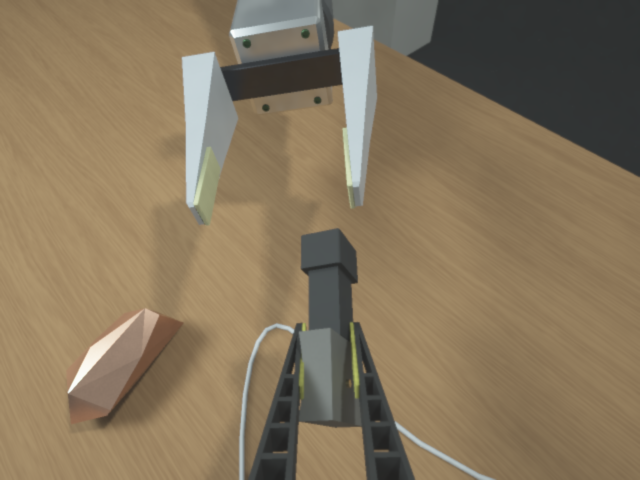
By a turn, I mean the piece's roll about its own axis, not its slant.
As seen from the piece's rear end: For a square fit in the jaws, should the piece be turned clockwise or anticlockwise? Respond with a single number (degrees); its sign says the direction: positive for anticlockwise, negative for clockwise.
-20
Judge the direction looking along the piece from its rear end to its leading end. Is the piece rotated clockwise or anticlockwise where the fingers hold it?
anticlockwise
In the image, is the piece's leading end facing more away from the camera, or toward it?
away
